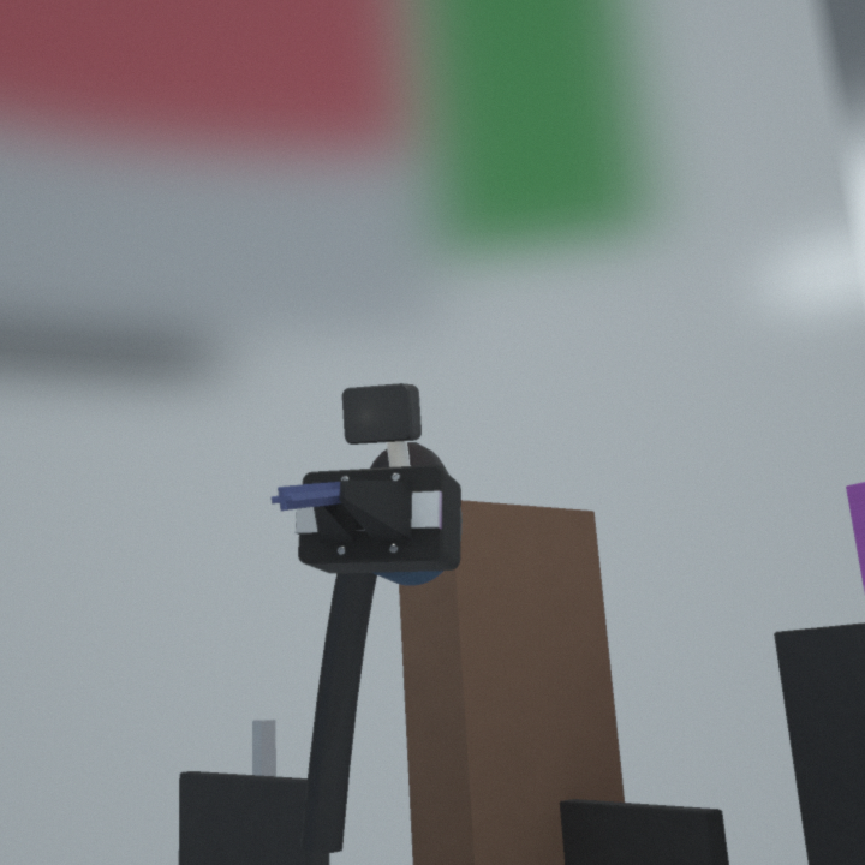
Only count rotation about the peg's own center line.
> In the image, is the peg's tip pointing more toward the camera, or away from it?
Toward
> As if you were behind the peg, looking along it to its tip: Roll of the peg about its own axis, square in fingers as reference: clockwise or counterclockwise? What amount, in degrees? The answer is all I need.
5° clockwise
